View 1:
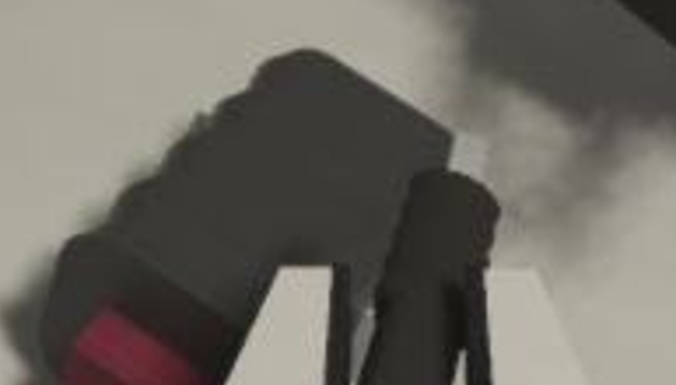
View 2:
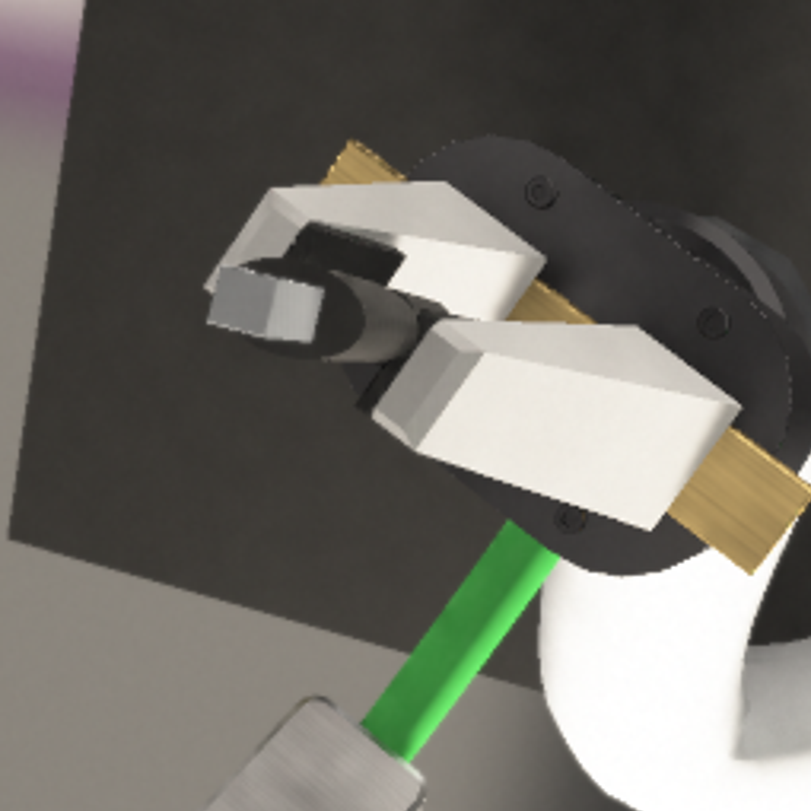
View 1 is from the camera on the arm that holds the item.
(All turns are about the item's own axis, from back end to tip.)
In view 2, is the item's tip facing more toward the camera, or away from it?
Toward
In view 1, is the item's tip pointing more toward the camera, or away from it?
Away
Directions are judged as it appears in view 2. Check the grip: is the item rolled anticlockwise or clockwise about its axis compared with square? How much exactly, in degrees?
Anticlockwise, 22°
